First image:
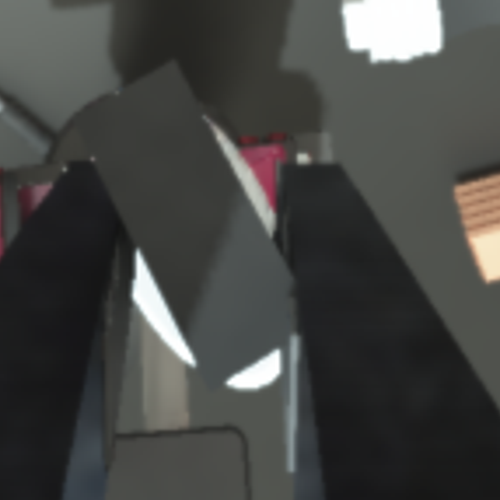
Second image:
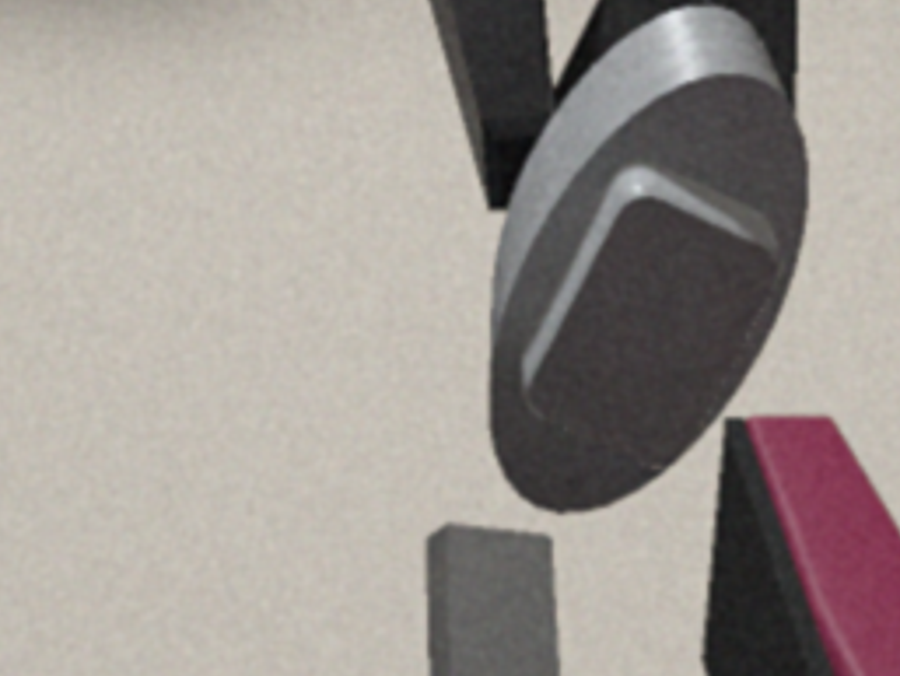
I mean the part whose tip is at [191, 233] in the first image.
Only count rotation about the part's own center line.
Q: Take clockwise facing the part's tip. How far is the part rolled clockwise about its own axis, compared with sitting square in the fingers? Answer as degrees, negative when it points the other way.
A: 30

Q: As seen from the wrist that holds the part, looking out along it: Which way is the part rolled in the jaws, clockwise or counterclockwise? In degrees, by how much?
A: counterclockwise, 30°
